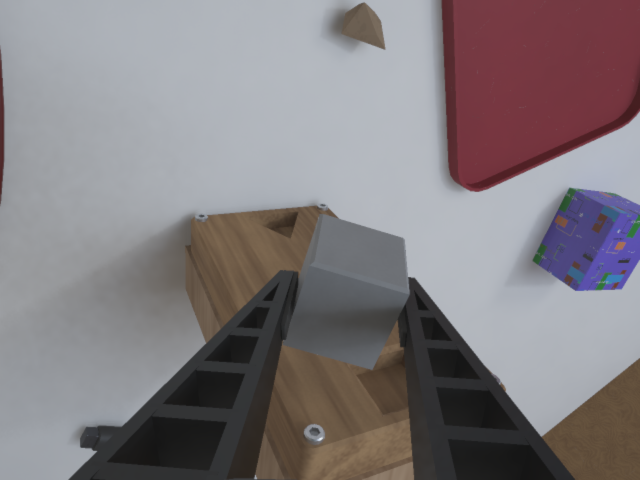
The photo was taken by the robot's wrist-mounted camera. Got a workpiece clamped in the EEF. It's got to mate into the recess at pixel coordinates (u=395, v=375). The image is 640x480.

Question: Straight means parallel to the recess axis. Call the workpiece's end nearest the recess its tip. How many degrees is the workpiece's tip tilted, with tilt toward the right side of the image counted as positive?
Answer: -10°
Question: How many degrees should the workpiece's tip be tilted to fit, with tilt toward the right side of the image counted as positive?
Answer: 10°
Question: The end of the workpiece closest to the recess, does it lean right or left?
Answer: It leans left.
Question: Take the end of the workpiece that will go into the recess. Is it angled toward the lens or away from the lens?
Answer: Away from the lens
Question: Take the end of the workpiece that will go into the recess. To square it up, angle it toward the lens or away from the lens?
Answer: Toward the lens
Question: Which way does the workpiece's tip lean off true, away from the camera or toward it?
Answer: Away
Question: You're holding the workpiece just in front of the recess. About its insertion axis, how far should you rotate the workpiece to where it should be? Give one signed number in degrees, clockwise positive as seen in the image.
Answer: -30°
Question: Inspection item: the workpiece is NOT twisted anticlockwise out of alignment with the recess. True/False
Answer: True
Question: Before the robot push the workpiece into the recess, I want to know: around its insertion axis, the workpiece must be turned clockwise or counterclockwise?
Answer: Counterclockwise
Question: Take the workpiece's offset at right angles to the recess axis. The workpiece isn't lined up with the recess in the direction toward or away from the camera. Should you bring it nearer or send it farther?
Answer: Farther
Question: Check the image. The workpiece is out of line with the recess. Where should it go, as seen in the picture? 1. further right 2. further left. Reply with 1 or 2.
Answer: 1
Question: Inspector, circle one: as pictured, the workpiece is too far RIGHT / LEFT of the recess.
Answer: Left
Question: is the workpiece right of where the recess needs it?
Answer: no
